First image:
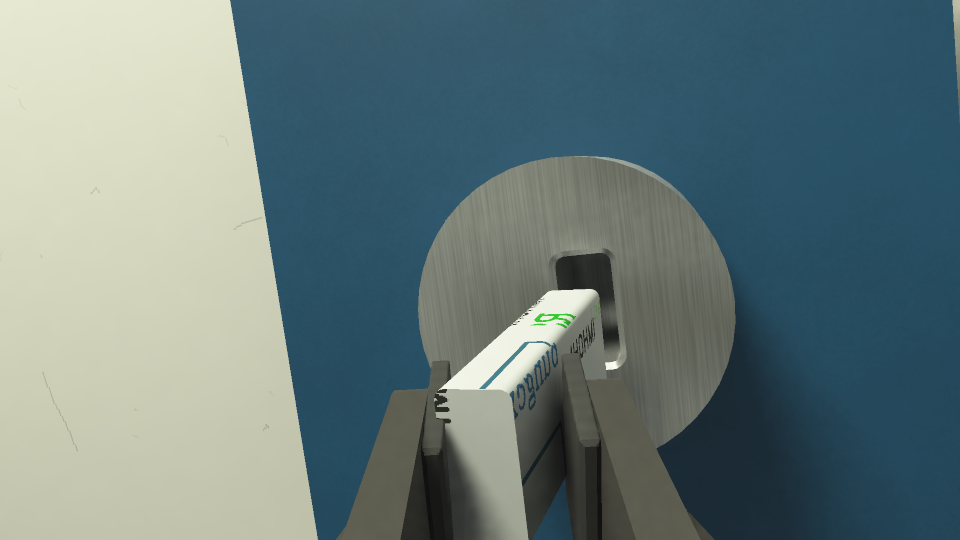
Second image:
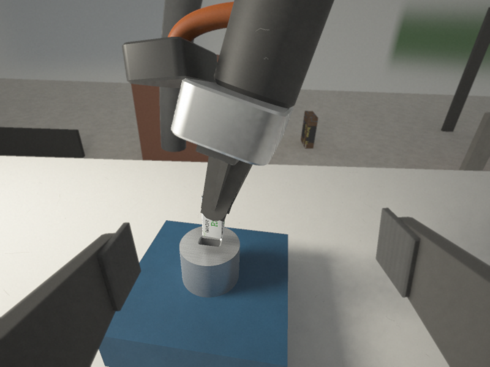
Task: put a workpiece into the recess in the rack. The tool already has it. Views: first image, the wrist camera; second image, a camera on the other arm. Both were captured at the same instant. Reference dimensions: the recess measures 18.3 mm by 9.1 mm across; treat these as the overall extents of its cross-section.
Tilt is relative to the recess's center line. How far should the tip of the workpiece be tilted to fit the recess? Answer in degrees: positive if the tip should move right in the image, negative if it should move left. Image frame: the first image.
-7.2°
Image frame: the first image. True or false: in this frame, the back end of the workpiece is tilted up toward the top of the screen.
False
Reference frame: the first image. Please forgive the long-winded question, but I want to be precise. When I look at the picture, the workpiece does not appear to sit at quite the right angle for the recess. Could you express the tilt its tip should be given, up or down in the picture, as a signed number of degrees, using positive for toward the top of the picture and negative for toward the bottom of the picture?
-4.2°
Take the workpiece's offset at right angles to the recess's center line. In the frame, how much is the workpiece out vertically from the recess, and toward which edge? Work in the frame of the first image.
3.6 mm, toward the bottom edge
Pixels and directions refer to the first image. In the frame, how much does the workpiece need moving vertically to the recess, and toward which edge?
3.6 mm, toward the top edge
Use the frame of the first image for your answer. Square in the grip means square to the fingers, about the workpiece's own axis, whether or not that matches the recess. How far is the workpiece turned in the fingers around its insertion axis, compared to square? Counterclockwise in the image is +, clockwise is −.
3.4°
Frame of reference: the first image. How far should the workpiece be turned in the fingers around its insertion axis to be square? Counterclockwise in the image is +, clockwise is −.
-3.4°
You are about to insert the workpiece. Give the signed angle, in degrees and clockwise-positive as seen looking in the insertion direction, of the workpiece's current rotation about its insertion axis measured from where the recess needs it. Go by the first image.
+1.7°
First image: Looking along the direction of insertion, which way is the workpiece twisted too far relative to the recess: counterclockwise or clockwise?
clockwise
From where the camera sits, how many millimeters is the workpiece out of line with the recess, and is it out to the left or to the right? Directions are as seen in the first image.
0.7 mm, to the left
